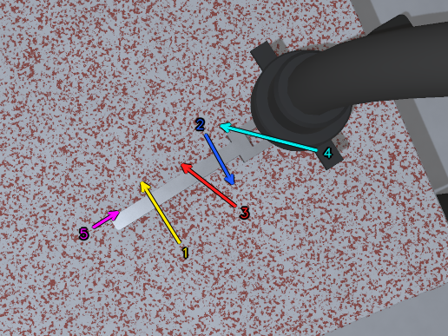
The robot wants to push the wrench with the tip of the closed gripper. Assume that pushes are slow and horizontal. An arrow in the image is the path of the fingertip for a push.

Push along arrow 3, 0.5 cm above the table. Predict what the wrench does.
It slides along with almost no turn.
